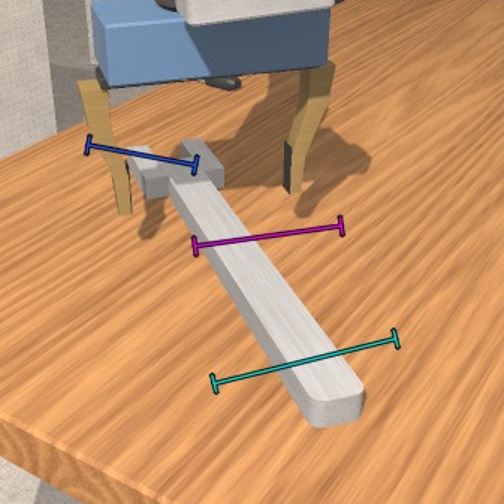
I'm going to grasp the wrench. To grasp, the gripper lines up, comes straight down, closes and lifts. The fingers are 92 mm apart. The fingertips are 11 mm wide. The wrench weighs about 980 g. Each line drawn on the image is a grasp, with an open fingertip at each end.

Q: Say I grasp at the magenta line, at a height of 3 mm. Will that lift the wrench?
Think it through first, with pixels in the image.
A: Open fingertips: [195, 246] and [341, 225]
Way in: clear.
The fingers overlap it by 12 mm from their tips.
Width at the pads: 24 mm
Once gripped, the pads press on it head-on.
Weight: about 980 g
Center of mass: [221, 236], 1 mm horizontally from the middle of where it's gripped
The pads can hold that.
Answer: Yes.
